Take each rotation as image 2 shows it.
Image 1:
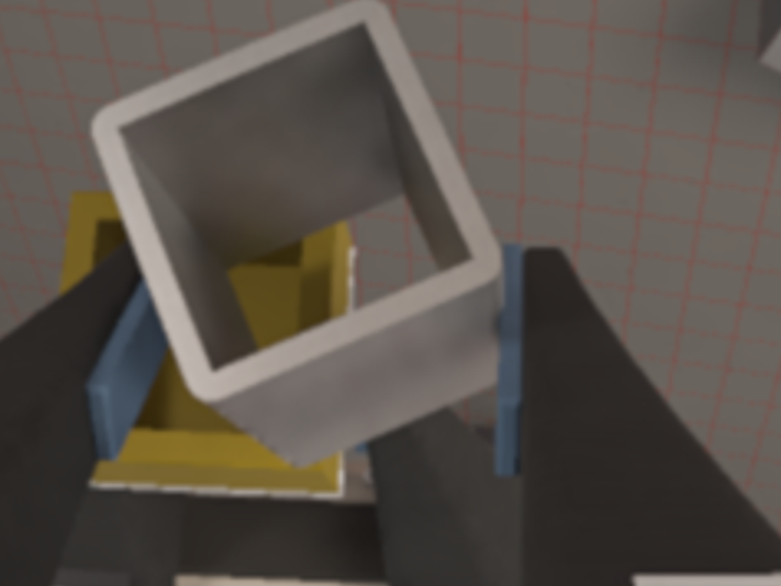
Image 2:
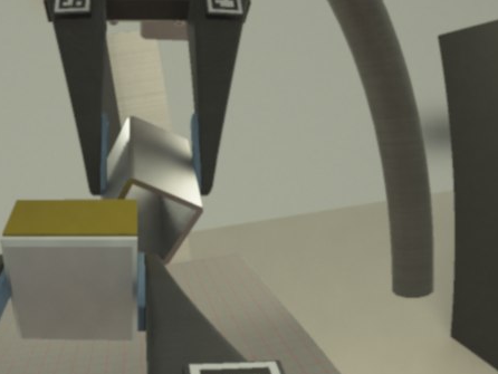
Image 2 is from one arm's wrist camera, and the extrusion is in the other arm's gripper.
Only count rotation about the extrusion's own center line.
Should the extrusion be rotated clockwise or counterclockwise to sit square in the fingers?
counterclockwise
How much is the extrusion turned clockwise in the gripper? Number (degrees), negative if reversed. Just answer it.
+25
